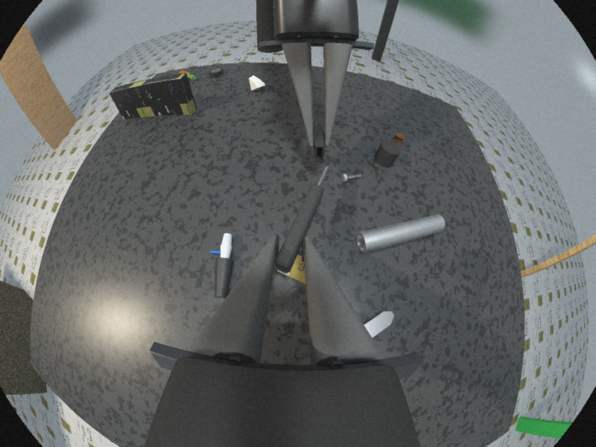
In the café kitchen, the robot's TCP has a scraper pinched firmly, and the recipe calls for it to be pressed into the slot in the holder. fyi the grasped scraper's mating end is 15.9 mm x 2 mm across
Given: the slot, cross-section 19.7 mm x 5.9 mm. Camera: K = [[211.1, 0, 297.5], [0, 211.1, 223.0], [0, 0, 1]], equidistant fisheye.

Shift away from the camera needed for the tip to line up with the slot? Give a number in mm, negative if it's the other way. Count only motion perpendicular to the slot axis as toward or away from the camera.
-11.8
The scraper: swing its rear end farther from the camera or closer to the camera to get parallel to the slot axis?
Farther
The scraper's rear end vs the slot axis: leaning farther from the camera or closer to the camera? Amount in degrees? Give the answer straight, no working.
Closer, 7°
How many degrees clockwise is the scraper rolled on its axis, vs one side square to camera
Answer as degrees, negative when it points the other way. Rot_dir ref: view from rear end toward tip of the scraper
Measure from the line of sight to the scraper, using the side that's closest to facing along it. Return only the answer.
-8
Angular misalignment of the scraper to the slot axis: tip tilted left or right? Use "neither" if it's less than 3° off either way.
Right
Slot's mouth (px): (319, 154)
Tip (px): (327, 167)
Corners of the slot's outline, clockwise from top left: (317, 147), (322, 147), (321, 160), (316, 160)
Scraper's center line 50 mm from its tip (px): (312, 201)
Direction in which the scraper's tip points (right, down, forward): [0.37, -0.79, 0.48]
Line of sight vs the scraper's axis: 44°
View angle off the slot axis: 43°
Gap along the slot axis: 8.5 mm
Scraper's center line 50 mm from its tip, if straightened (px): (332, 206)
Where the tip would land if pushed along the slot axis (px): (327, 161)
